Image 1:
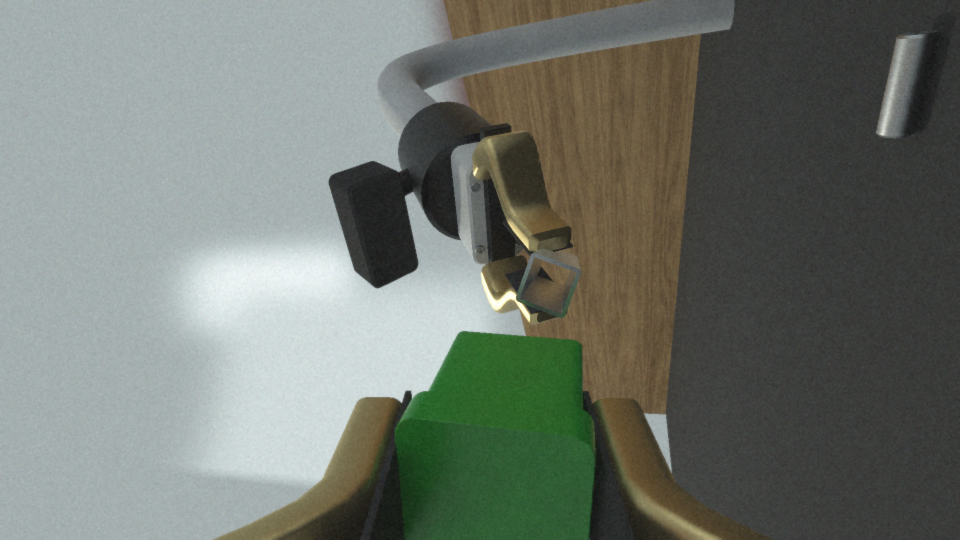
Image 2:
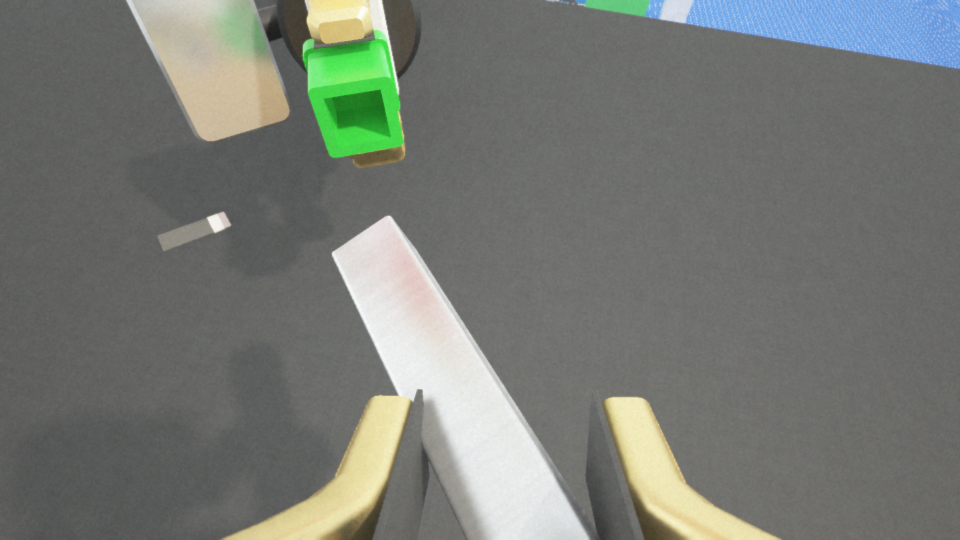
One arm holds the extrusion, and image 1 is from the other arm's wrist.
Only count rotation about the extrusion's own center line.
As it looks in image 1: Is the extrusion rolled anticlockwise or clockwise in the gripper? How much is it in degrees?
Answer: Clockwise, 17°

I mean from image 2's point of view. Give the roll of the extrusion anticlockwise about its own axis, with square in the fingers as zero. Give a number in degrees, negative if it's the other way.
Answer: 17
